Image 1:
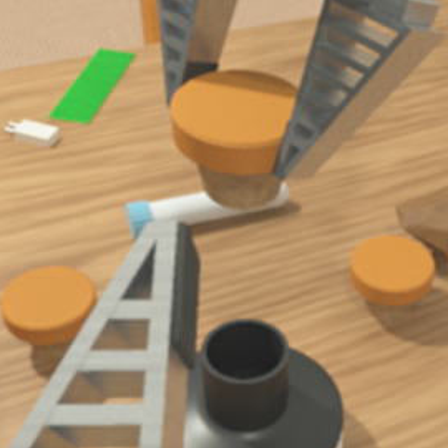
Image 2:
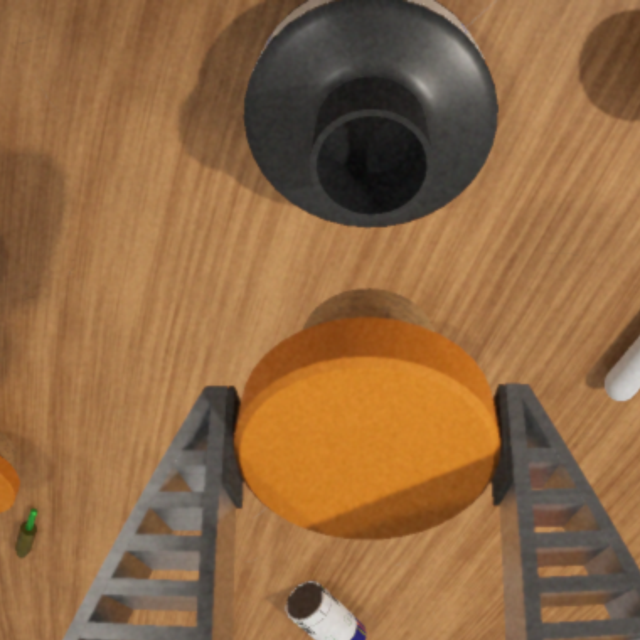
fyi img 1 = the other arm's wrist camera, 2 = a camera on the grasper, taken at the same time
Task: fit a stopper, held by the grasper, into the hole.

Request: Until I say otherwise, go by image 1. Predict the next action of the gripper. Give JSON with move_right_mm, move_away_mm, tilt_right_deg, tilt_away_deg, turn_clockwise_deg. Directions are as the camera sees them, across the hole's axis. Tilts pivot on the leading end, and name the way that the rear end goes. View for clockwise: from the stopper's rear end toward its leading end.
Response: {"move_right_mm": -0.6, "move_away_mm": 1.0, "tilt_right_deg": -1, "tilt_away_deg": 0, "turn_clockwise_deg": 0}
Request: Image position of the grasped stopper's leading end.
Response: (242, 185)
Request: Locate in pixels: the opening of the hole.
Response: (245, 349)
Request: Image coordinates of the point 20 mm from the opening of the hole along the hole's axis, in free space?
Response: (244, 310)
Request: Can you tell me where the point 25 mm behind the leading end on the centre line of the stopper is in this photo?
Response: (241, 113)
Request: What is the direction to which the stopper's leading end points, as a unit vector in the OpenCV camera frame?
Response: [-0.10, 0.71, 0.70]
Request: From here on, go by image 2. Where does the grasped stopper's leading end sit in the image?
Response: (368, 343)
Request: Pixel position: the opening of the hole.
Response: (371, 166)
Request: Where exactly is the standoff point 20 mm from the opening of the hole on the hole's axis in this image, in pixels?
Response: (372, 201)
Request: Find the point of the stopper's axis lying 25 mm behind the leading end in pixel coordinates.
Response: (366, 450)
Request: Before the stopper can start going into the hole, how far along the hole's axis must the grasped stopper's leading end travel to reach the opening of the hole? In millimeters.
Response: 73.8 mm
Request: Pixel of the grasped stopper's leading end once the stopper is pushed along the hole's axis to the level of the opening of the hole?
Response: (367, 166)
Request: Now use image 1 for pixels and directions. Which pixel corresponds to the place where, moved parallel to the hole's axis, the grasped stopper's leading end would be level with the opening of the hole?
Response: (246, 351)
